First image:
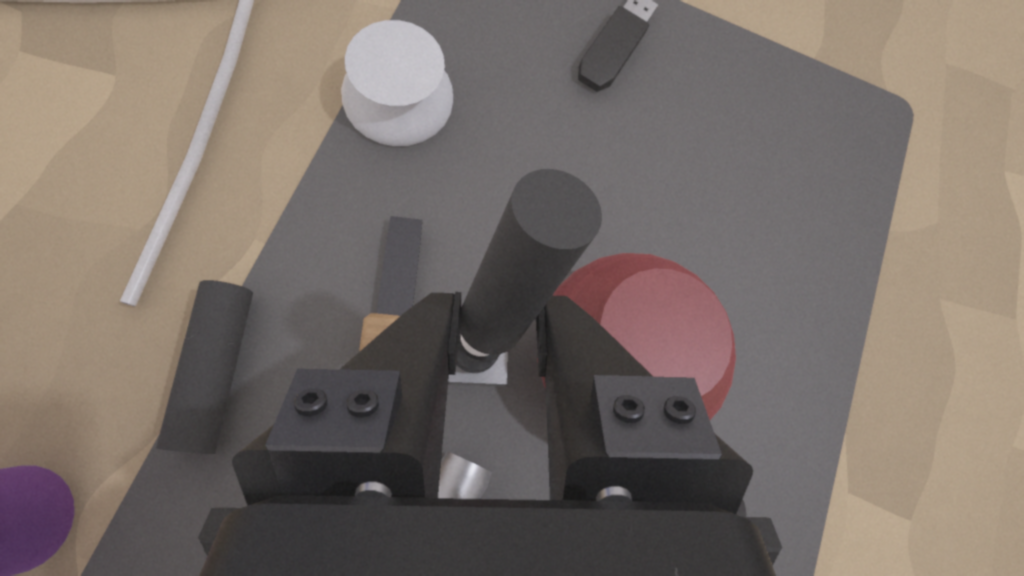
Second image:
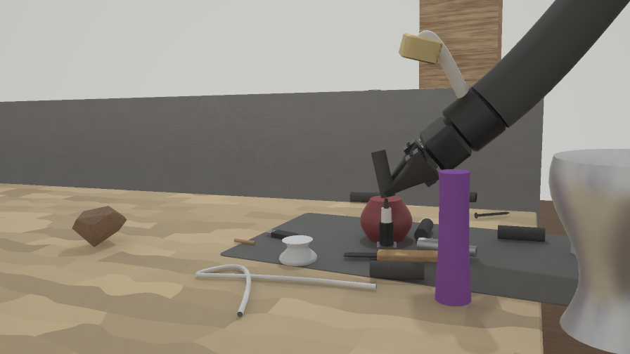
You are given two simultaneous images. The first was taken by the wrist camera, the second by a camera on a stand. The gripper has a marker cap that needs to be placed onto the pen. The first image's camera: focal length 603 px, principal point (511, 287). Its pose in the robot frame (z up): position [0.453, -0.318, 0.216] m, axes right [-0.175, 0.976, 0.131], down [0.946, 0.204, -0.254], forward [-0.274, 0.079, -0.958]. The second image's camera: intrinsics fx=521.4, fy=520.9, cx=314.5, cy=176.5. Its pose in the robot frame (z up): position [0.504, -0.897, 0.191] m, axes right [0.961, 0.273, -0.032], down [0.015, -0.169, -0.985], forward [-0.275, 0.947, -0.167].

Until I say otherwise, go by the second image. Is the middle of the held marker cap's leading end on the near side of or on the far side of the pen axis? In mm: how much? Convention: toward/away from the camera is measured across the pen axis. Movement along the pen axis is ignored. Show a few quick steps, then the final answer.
The second image: bottom at (388, 196), pen at (386, 198)
The first image: bottom at (490, 323), pen at (490, 316)
Let g be the gap along the axis, d the offset away from the second image's camera, and s the offset to the right in the second image
s ≈ 2.4 mm
In the second image it looks 2.5 mm out along the axis: 0.98 g + 0.21 d = 2.5
In the first image it looks 0.8 mm across the axis (right is positive): 0.93 d + 0.37 s = 0.8
Solving: g = 2.6 mm, d = -0.1 mm
Answer: Near side, 0.1 mm

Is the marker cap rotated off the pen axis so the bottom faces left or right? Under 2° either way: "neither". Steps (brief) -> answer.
Bottom at (388, 196)
50 mm back along its center line: (378, 154)
If it were straight, that would be at (387, 153)
The difference has a component of 9.1 px left
At about 0.88 px/mm, that's 9.1 / 0.88 = 10.3 mm
Its top leans asin(10.3 / 50) = 12° that way, so its bottom points right
Answer: Right

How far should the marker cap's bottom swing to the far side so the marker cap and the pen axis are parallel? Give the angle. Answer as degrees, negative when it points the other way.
+7

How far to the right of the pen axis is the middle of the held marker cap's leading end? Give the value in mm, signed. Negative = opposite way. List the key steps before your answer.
Bottom at (388, 196), pen at (386, 198)
Gap along the axis ≈ 2.6 mm
Pushed straight on, it lands at (388, 198)
Its miss has a component of 2.1 px right
Scale that way ≈ 0.88 px/mm
Offset = 2.1 / 0.88 = 2.4 mm
Answer: +2.4

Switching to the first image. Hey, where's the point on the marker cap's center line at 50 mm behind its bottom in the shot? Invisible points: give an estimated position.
(551, 218)

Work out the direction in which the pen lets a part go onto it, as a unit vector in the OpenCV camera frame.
[-0.13, 0.25, 0.96]

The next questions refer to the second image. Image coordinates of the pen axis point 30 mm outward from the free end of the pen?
(385, 173)

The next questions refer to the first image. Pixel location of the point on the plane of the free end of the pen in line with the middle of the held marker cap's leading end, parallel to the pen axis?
(489, 325)

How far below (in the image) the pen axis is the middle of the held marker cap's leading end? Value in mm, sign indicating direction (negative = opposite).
+2.4

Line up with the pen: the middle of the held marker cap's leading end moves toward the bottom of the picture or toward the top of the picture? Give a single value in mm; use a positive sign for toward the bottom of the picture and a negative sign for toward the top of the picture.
-2.4
